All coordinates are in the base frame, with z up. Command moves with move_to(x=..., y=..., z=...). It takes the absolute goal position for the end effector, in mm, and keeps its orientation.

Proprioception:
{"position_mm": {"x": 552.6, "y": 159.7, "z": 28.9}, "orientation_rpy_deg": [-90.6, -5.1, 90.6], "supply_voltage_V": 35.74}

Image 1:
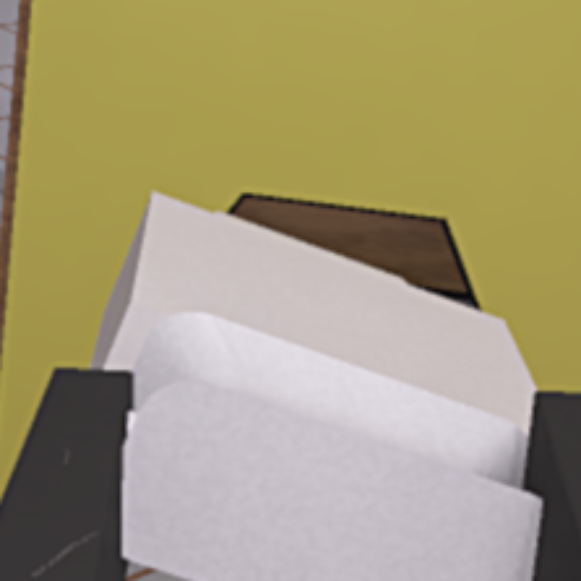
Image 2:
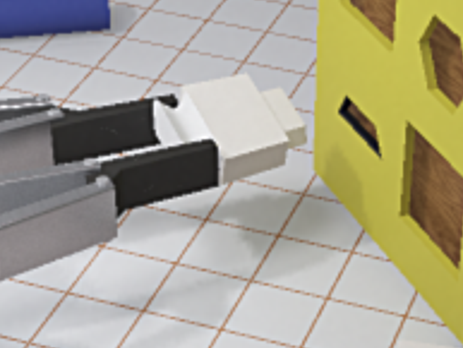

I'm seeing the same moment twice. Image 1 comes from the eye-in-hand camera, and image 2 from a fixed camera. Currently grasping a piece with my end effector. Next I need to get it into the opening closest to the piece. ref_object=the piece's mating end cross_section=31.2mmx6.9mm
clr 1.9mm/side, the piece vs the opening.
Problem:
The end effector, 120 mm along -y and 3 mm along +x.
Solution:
move_to(x=555.6, y=39.7, z=28.9)
